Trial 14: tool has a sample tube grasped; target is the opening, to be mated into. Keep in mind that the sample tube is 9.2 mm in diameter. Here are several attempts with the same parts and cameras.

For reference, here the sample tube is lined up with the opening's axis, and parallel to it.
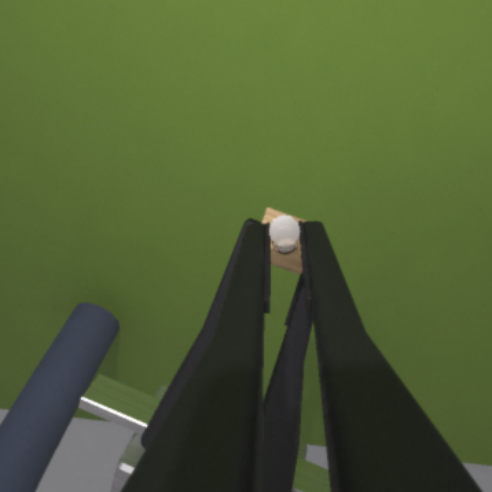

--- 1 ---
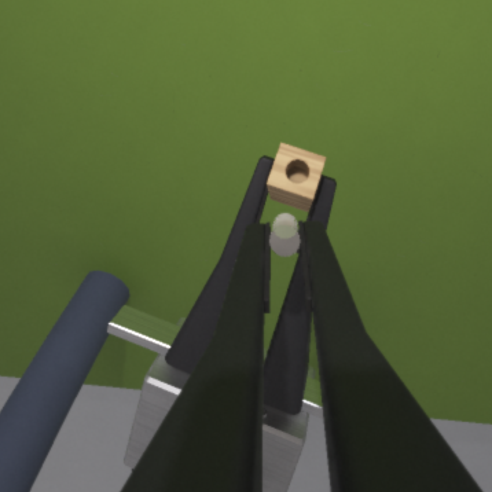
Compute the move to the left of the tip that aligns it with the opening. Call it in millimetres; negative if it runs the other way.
-5
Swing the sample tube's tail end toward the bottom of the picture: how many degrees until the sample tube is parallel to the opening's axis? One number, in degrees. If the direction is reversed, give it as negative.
-11
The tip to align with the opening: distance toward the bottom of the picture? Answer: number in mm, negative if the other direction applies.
-23
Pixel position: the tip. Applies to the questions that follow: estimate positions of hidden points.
[285, 225]
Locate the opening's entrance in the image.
[297, 171]

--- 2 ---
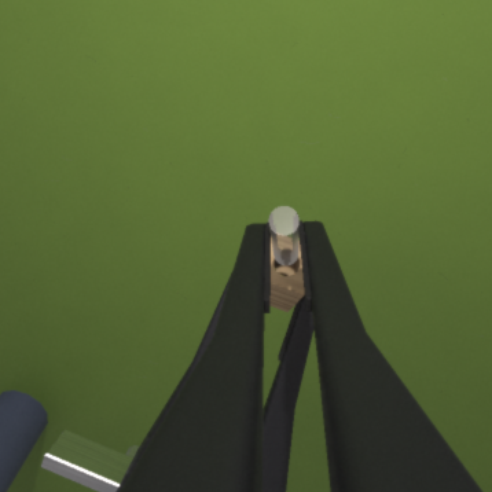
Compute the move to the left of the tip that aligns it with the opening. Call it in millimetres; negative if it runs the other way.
-2
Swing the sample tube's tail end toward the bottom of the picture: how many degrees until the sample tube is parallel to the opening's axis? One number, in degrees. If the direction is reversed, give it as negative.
3
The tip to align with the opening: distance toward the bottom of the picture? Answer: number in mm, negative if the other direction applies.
1
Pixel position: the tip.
[286, 253]
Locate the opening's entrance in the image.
[287, 262]

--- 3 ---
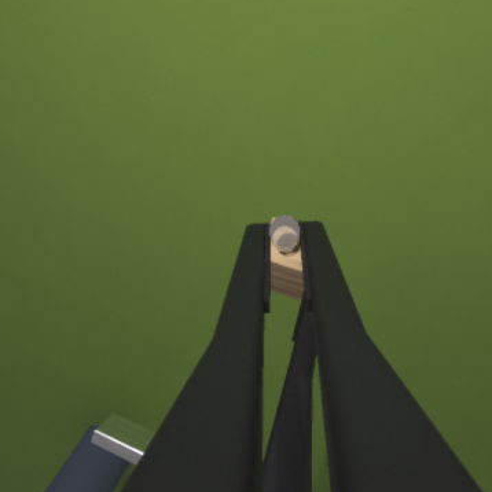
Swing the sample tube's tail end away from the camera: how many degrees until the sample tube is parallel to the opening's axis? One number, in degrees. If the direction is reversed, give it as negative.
16
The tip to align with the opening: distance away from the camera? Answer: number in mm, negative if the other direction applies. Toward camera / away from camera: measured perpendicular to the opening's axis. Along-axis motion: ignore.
8
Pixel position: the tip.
[285, 239]
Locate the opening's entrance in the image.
[288, 244]

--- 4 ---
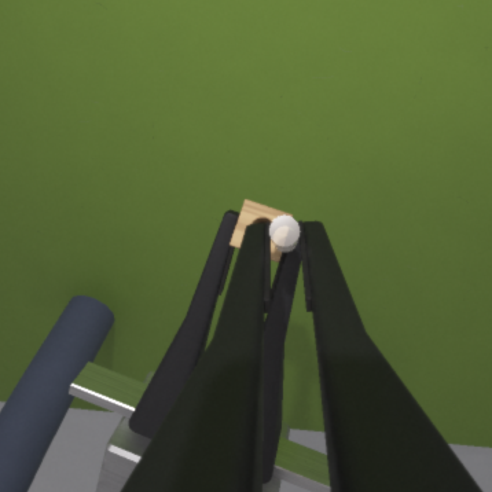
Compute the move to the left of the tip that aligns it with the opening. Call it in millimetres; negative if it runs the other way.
9
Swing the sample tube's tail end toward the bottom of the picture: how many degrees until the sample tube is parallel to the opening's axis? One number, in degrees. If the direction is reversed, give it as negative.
1
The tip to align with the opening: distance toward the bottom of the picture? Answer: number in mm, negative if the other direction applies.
-4
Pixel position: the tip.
[285, 239]
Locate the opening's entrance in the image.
[262, 230]

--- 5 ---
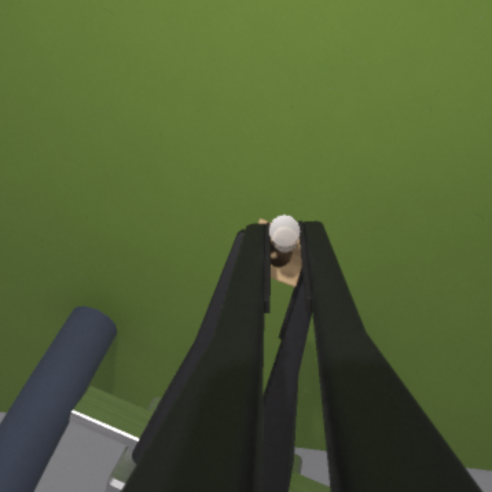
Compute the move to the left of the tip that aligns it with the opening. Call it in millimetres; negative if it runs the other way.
3
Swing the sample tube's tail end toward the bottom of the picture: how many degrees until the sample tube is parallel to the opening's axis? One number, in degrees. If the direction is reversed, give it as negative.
0
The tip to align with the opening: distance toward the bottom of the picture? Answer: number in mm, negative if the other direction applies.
5
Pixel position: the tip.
[285, 239]
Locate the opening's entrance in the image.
[278, 252]

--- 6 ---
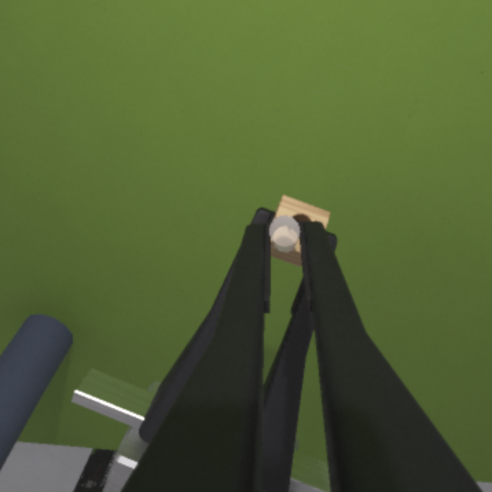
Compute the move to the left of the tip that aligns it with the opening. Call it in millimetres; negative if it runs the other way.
-7
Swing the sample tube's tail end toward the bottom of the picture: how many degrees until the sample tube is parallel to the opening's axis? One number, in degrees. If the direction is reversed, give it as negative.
-2
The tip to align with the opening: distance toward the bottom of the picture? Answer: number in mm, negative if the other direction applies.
-6
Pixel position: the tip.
[285, 239]
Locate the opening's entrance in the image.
[300, 226]

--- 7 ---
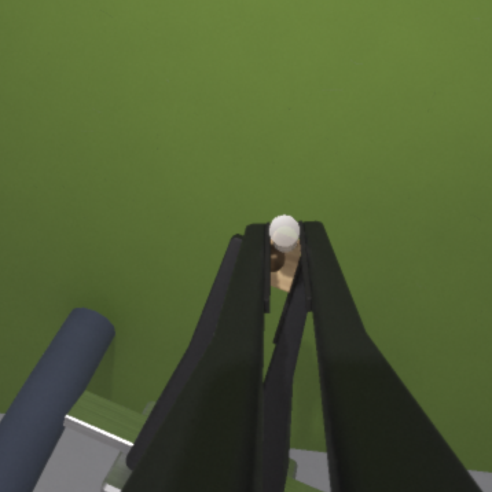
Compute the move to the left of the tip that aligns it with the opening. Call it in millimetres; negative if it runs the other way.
5
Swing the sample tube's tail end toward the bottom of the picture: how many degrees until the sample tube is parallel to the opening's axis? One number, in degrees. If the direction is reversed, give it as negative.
0
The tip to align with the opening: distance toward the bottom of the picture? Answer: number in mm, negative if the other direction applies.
6
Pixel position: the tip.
[285, 239]
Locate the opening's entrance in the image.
[271, 258]
